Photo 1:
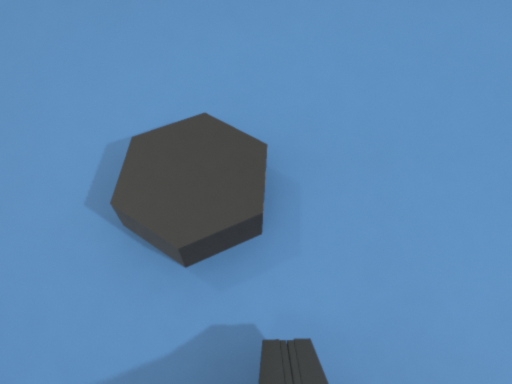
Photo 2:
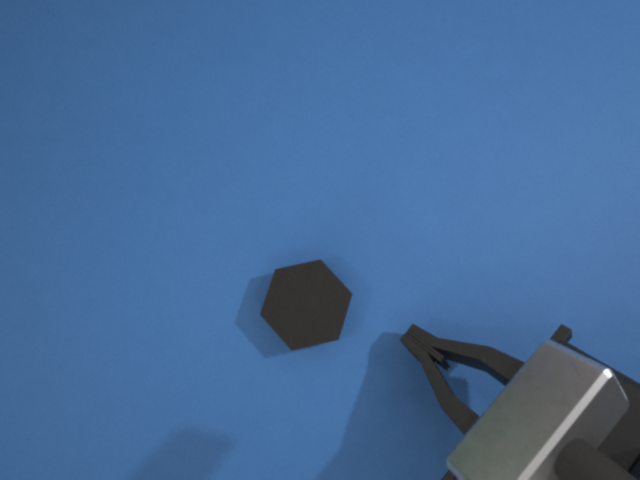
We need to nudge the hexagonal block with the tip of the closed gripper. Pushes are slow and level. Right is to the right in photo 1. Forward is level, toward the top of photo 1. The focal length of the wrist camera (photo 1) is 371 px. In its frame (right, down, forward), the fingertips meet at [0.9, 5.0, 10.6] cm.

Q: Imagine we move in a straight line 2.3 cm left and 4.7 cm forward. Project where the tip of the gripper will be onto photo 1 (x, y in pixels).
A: [216, 220]

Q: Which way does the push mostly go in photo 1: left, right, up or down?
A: up

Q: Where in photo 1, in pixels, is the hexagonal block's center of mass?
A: [195, 184]

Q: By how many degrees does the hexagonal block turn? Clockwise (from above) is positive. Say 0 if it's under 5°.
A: 0

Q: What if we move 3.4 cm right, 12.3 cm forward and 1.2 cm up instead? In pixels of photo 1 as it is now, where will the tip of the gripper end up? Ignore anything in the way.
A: [353, 56]

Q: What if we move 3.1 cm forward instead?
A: [281, 262]
